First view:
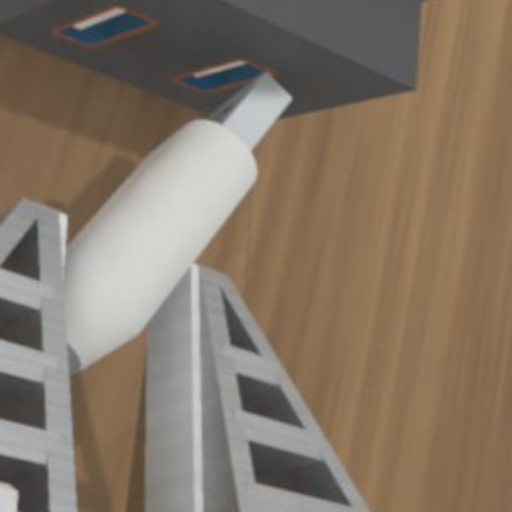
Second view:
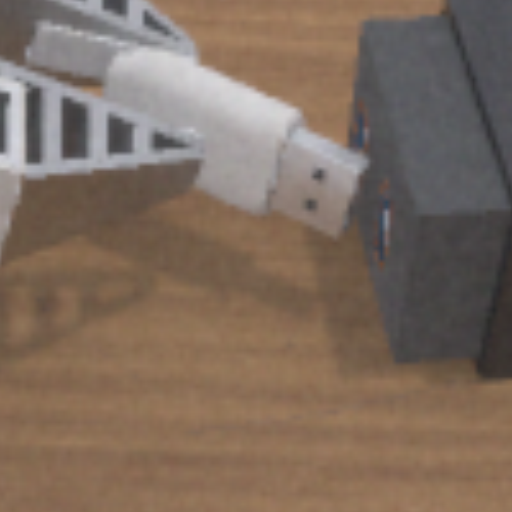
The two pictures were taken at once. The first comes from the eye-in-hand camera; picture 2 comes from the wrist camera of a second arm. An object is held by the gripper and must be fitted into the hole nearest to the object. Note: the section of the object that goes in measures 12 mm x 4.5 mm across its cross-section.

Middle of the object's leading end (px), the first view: (251, 105)
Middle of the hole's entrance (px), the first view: (222, 76)
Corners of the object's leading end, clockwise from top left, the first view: (212, 112), (266, 69), (294, 97), (237, 138)
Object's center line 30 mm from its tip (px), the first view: (110, 275)
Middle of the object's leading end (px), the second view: (355, 200)
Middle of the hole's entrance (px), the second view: (383, 227)
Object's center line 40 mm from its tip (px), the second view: (119, 90)
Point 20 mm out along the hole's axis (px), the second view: (250, 236)
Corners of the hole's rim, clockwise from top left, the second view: (384, 184), (390, 208), (382, 268), (375, 244)
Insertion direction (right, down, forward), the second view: [0.98, -0.09, 0.15]
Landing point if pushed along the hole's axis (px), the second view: (387, 198)
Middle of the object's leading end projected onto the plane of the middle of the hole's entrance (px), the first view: (256, 67)

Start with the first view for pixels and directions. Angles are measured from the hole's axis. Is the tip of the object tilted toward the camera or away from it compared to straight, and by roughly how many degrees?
Away from the camera, 28.5°

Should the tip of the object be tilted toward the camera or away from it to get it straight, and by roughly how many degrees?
Toward the camera, 28.5°

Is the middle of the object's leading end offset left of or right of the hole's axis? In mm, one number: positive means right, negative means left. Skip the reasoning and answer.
3.9

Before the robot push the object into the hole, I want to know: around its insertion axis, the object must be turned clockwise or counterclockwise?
Clockwise

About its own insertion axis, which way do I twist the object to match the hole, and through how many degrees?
Clockwise, through 14.5 degrees.

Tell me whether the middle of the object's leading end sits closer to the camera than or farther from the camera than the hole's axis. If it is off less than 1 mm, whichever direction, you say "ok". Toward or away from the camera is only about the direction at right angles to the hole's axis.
Closer

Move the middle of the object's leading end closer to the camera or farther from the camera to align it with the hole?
Farther

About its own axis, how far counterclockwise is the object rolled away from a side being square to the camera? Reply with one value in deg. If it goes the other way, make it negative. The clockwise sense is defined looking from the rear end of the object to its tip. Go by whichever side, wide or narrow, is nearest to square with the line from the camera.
-9.1

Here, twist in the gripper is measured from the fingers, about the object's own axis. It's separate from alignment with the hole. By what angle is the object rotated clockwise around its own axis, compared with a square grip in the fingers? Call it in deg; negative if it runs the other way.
-13.1

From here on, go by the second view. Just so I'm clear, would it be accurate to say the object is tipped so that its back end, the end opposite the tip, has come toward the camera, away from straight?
No

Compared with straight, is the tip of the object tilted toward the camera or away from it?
The tip is tilted 24.5° toward the camera.
